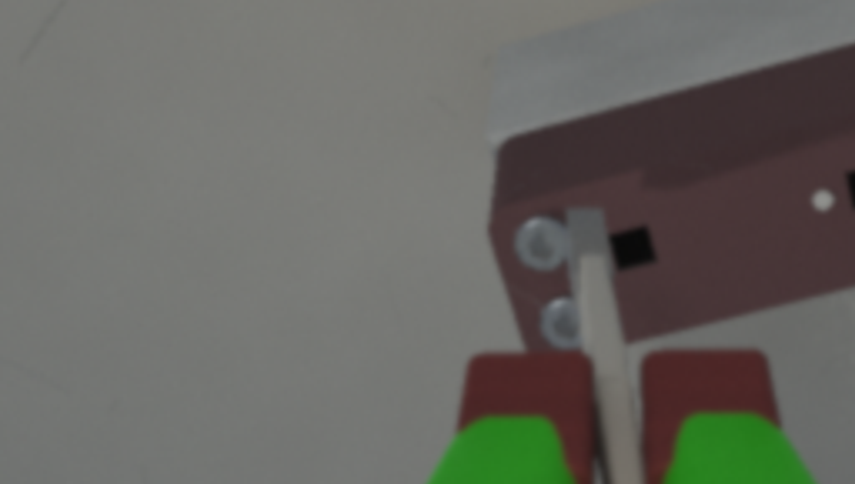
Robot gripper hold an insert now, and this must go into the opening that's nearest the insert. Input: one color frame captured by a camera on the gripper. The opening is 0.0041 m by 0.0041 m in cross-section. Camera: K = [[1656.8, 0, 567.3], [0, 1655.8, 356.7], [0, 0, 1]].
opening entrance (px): [632, 248]
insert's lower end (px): [583, 224]
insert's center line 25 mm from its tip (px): [599, 325]
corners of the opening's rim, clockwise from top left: [609, 236], [646, 226], [656, 261], [619, 270]
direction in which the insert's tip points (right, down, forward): [-0.05, -0.43, 0.90]
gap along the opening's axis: 0.73 cm
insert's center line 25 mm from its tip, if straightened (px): [585, 328]
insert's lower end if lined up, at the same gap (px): [635, 275]
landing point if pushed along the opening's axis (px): [583, 199]
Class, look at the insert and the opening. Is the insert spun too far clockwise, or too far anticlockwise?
clockwise
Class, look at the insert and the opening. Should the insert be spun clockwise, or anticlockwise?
anticlockwise
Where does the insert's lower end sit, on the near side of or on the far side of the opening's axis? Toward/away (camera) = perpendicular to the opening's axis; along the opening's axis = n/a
near side
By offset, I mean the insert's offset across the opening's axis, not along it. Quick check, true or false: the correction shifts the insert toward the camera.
False
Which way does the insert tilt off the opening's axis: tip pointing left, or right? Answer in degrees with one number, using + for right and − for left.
-3
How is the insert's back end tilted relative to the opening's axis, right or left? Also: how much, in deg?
3° right
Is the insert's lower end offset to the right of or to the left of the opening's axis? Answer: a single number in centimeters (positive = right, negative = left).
-0.49
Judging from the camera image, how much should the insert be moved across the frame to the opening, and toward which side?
4.9 mm toward the right
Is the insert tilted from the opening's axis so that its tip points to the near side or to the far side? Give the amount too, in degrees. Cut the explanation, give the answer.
0°
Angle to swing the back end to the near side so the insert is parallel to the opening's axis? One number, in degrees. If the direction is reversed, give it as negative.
0
